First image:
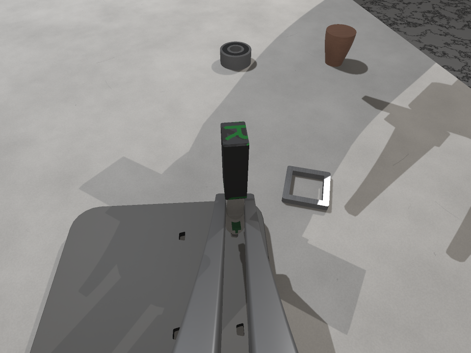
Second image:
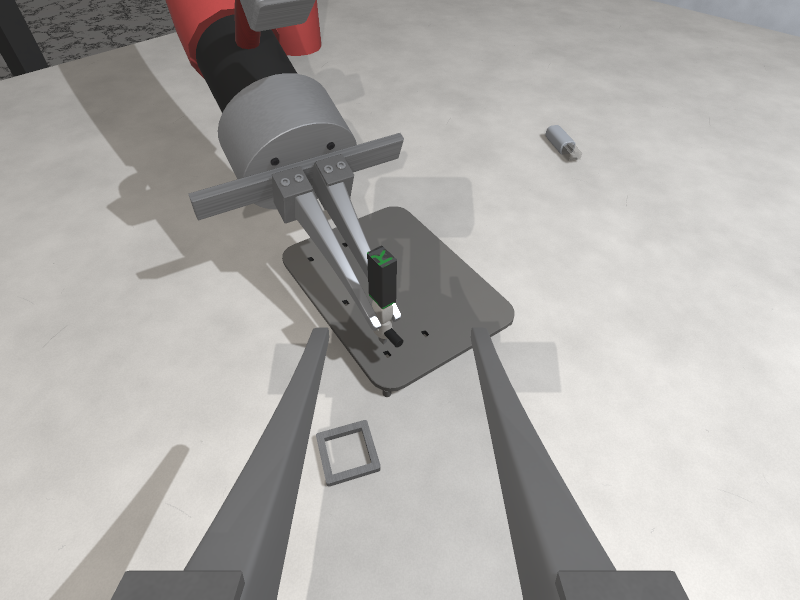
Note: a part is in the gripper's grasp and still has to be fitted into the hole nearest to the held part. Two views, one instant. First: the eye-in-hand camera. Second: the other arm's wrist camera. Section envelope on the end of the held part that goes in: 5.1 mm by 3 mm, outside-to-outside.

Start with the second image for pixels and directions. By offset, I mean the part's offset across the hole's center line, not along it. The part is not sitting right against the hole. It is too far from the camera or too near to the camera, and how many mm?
Too far from the camera, by 4 mm.

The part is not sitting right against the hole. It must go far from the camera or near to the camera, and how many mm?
Near to the camera, by 4 mm.

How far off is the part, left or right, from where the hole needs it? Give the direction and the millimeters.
3 mm left

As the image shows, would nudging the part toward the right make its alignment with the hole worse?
No

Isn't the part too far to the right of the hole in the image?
No
